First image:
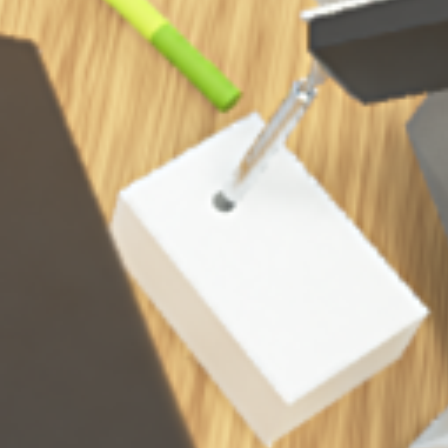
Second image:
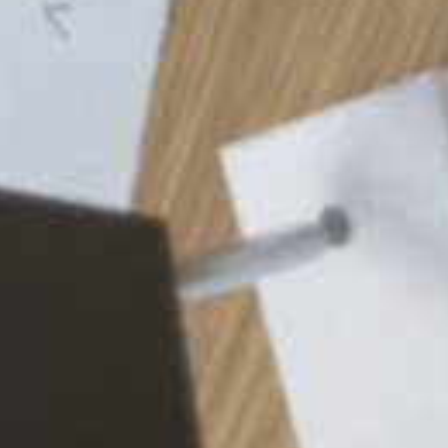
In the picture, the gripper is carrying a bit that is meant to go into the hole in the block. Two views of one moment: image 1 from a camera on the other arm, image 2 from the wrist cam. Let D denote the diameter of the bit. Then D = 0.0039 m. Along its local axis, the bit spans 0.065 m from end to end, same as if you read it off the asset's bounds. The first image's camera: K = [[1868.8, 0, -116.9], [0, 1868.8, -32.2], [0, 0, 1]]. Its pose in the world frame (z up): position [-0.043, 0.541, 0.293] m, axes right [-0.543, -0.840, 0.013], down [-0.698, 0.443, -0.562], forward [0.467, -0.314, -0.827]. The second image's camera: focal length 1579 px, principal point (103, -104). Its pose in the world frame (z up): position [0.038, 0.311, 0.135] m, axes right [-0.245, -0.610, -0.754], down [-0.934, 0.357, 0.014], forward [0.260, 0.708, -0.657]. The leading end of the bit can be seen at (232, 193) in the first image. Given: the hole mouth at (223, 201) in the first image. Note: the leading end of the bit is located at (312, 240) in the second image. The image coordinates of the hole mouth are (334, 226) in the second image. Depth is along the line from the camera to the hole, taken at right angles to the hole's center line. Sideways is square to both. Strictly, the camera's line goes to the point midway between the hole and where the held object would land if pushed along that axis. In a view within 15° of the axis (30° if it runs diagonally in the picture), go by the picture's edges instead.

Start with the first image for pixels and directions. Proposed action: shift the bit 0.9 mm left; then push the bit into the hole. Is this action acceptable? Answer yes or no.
No. Swing the bit's tail end 10 degrees left and 11 degrees closer to the camera, pivoting on its leading end. Then make that move, and guide it straight in.
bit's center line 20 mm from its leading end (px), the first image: (281, 122)
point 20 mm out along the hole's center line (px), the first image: (245, 142)
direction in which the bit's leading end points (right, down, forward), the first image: [-0.24, 0.63, 0.74]
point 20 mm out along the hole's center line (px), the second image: (183, 261)
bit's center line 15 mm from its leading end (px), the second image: (231, 264)
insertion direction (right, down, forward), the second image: [0.75, -0.01, 0.66]
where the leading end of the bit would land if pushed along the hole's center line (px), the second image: (339, 234)
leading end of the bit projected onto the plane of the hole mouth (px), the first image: (228, 204)
